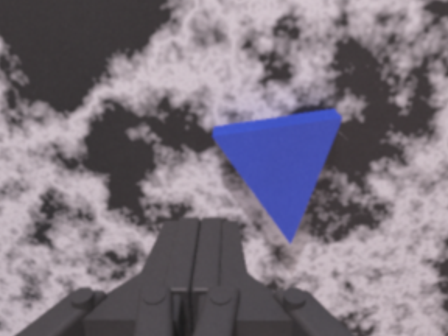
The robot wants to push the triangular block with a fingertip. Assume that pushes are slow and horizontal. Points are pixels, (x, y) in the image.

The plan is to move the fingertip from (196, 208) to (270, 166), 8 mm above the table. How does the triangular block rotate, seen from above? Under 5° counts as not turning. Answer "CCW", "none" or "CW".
none
